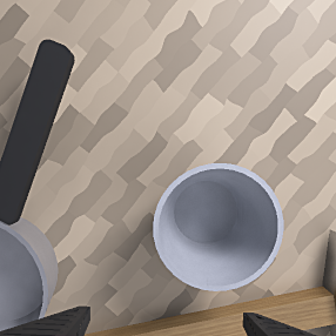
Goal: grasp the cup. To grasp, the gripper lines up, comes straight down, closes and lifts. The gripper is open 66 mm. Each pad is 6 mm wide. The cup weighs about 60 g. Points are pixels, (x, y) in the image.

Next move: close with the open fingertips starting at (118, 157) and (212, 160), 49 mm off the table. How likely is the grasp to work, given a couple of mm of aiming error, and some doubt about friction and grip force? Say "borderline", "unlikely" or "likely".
unlikely
